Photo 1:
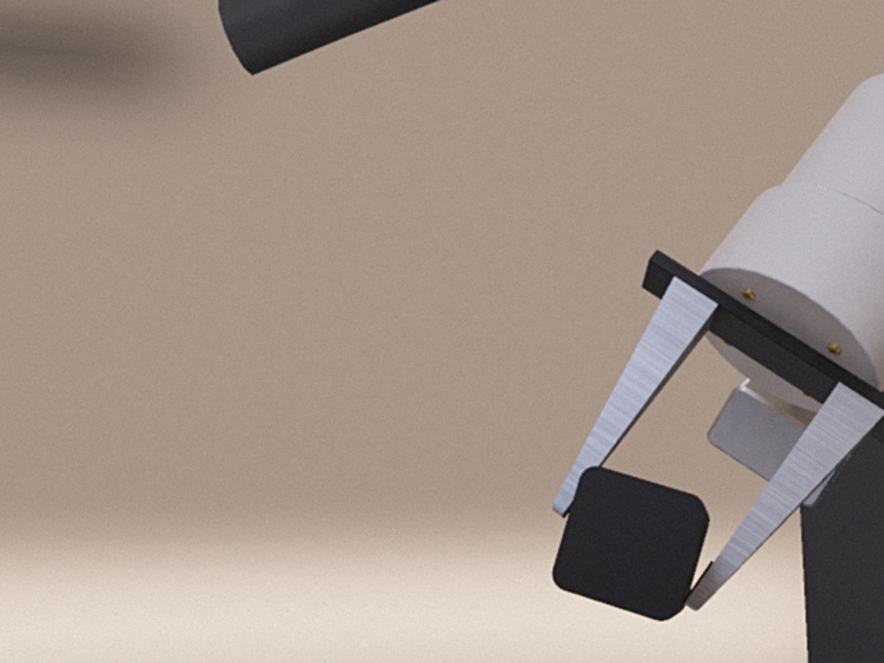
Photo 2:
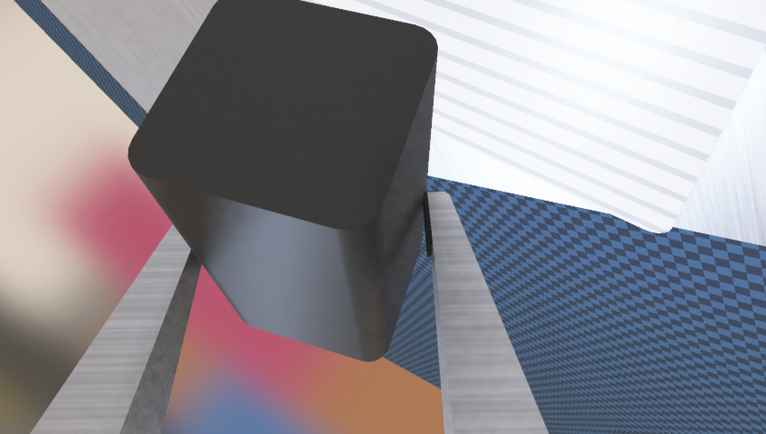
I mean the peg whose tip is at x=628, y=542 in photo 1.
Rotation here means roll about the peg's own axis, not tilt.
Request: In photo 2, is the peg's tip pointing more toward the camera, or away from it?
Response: away
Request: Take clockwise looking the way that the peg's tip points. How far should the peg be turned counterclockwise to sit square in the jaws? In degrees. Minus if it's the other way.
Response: 18.3
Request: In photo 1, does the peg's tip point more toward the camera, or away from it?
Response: toward
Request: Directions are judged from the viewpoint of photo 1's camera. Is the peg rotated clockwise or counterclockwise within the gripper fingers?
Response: counterclockwise
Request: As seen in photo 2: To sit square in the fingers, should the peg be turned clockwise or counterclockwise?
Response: counterclockwise
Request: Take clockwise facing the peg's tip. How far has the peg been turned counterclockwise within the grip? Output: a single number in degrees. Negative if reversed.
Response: 18.3
